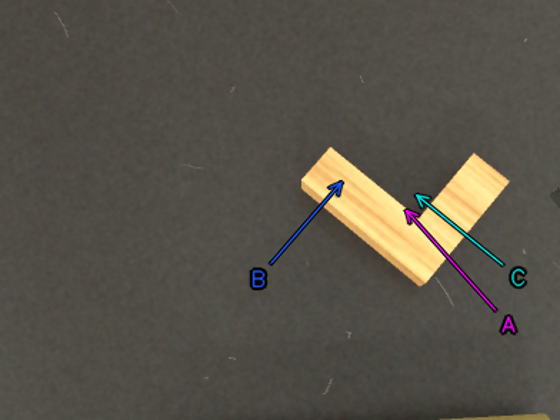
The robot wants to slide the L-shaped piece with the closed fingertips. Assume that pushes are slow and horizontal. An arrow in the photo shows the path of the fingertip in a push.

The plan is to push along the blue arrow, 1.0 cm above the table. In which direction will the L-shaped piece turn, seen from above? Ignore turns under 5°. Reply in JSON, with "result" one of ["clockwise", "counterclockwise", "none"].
{"result": "clockwise"}
